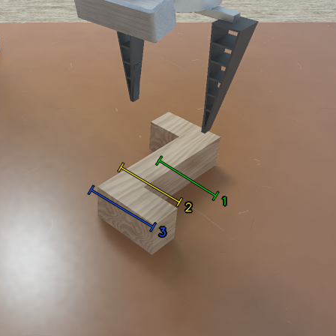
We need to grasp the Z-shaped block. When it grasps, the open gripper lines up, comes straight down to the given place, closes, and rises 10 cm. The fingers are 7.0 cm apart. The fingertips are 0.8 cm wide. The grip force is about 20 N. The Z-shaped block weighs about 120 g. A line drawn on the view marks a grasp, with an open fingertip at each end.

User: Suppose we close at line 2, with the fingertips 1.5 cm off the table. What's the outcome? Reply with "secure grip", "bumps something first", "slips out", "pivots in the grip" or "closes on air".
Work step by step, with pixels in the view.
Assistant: Open fingertips: [120, 167] and [179, 202]
Way in: clear.
The fingers overlap it by 1.8 cm from their tips.
Width at the pads: 2.7 cm
Once gripped, the pads press on it head-on.
Weight: about 120 g
Center of mass: [161, 174], 1.7 cm horizontally from the middle of where it's gripped
The pads can hold that.
Answer: secure grip
